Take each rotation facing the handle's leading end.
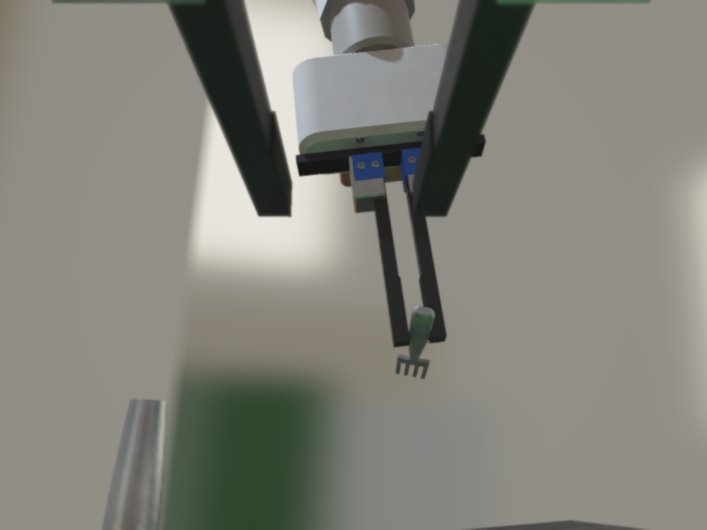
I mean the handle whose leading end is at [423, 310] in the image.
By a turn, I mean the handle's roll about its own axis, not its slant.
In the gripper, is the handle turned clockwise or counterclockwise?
Clockwise
